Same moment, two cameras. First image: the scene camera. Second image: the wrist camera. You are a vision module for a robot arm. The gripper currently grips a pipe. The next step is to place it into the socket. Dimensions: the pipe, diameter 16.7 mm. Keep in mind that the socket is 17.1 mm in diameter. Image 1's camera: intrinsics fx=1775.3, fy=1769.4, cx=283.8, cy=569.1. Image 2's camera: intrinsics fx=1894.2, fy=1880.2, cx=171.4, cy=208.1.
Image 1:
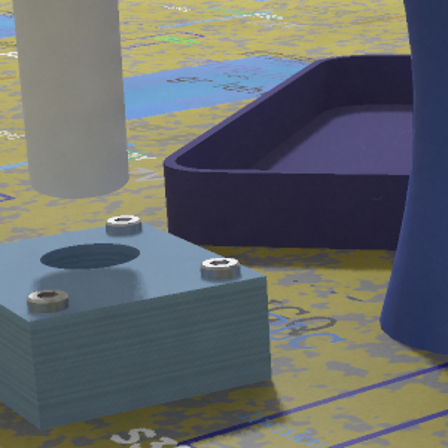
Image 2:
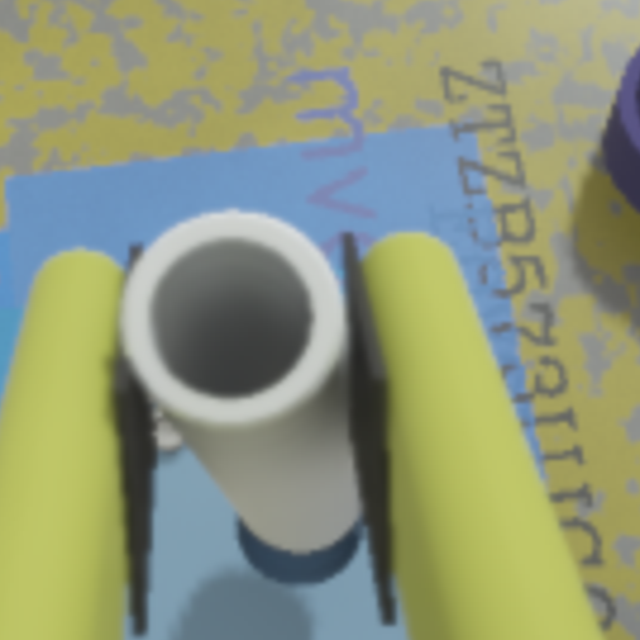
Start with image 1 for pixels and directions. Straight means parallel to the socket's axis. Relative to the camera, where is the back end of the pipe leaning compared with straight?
Toward the camera
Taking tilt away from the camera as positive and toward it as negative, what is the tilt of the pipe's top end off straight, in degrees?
-10°
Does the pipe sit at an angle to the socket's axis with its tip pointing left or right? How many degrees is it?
Left, 1 degree
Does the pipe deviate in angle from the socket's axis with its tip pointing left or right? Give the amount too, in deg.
Left, 1 degree
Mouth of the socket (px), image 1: (90,256)
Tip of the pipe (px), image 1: (79,179)
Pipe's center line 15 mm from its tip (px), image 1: (72,92)
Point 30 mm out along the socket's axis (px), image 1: (73,76)
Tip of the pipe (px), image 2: (299,485)
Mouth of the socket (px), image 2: (299,523)
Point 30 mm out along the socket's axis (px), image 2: (300,455)
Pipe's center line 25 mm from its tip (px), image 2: (288,459)
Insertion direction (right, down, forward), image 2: [0.06, 0.42, 0.91]
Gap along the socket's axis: 13 mm
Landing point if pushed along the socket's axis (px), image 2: (299,513)
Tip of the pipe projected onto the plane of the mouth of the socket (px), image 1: (86,254)
